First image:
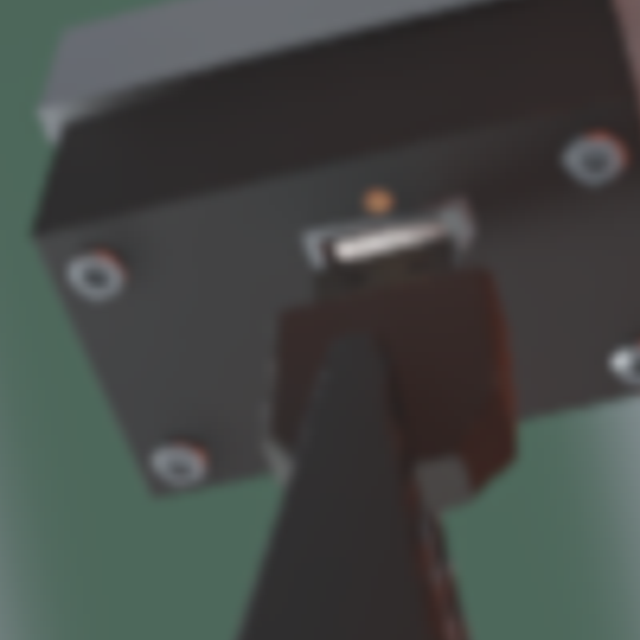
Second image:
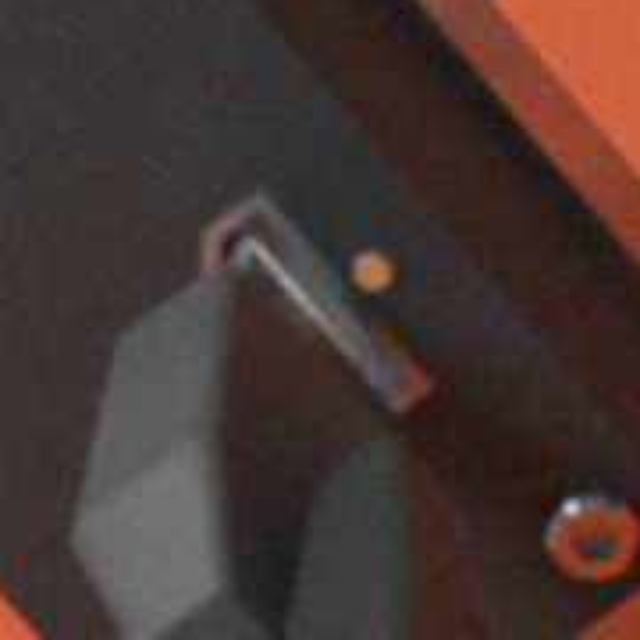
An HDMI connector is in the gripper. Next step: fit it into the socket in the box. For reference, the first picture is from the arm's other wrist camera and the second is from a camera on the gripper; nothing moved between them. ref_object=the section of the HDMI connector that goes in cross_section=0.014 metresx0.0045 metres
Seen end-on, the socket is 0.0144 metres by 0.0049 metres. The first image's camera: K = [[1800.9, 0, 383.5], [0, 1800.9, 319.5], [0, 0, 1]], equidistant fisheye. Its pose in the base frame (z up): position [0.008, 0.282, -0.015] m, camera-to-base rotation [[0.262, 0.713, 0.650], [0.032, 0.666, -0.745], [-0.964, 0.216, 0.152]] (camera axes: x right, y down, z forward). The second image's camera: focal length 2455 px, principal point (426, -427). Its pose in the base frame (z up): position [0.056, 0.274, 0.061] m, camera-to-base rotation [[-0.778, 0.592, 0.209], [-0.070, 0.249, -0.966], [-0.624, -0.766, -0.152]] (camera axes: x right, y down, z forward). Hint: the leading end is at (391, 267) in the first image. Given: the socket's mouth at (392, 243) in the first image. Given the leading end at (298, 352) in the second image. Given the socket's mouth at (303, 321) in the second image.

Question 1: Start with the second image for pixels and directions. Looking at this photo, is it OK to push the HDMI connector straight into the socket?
Yes. It's lined up and straight, so push it straight in.
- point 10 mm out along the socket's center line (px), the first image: (393, 302)
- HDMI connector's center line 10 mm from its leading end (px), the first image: (391, 328)
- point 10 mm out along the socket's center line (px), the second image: (296, 409)
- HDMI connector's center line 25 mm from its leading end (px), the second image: (277, 612)
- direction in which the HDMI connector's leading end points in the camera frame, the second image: [-0.01, -0.18, 0.98]
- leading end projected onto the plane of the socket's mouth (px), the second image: (301, 319)
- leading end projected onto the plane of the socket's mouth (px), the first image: (390, 244)
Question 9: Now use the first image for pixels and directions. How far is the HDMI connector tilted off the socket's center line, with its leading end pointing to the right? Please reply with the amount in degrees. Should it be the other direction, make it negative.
0.3
